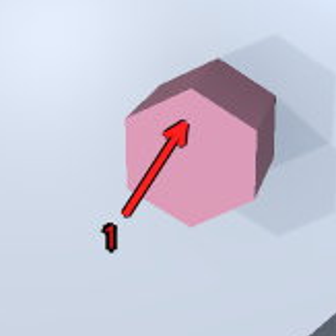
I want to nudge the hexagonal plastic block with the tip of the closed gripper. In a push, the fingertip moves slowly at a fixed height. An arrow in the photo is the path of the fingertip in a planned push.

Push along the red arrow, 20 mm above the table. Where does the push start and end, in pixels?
From (126, 213) to (183, 125)

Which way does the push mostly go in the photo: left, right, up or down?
up

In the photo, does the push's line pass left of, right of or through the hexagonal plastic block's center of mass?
Left of it

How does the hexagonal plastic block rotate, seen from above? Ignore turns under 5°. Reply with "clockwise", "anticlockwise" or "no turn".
clockwise
